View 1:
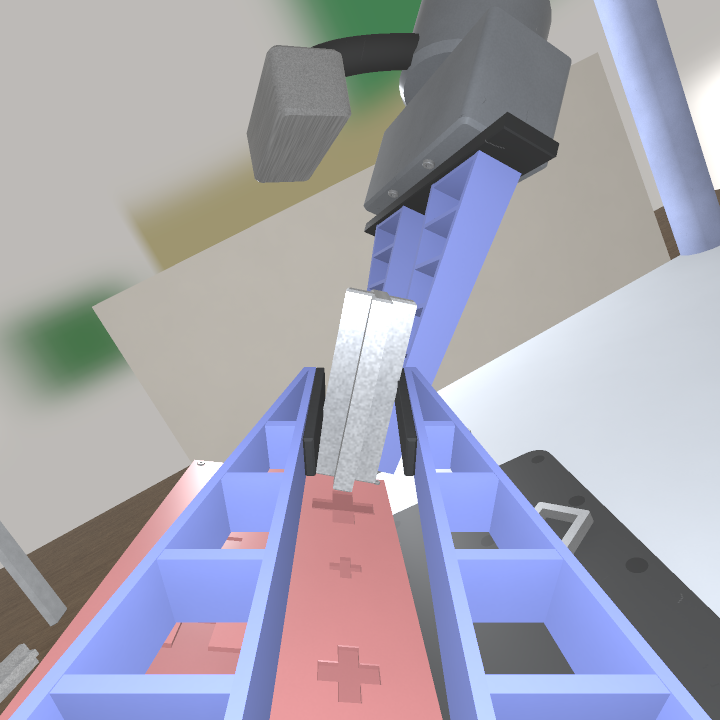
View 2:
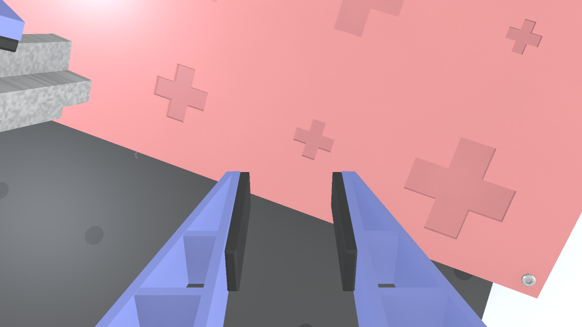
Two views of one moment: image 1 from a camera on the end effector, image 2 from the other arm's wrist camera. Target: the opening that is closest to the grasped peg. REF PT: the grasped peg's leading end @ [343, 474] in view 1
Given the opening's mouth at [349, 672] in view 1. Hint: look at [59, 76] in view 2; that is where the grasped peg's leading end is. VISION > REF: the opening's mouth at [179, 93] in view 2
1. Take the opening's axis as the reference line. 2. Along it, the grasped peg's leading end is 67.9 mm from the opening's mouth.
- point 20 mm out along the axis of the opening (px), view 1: [358, 618]
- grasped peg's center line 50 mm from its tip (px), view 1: [378, 308]
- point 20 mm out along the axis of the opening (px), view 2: [153, 100]
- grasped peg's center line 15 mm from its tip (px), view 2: [3, 83]
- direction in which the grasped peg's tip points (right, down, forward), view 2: [0.32, -0.26, 0.91]
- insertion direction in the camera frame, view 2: [0.22, -0.24, 0.94]
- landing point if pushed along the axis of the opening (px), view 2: [185, 63]
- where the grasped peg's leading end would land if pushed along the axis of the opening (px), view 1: [314, 671]
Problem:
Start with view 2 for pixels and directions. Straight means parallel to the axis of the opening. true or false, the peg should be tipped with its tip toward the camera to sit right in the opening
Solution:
false
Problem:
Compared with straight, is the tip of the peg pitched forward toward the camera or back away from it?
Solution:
The tip is pitched forward toward the camera.
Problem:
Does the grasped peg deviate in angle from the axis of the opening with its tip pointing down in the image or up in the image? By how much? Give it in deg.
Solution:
0 degrees
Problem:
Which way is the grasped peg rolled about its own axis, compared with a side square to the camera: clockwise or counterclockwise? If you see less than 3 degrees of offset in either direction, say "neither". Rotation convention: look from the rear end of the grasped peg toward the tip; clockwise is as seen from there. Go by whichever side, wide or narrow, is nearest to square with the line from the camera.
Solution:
clockwise
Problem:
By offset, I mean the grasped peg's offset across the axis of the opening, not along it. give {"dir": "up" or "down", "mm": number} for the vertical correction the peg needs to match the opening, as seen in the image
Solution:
{"dir": "down", "mm": 10}
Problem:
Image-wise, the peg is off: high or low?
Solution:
High
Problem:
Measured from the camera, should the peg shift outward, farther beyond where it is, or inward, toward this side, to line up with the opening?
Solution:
Outward
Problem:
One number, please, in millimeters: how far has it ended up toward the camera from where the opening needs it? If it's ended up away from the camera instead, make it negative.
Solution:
+5 mm
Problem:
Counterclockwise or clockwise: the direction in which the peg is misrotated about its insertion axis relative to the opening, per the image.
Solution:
clockwise
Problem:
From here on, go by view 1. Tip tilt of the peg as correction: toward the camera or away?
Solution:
As correction, the tip should be tilted 5° toward the camera.
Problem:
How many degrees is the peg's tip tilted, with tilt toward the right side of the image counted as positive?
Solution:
-4°
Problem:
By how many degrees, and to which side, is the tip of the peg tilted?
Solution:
4° to the left
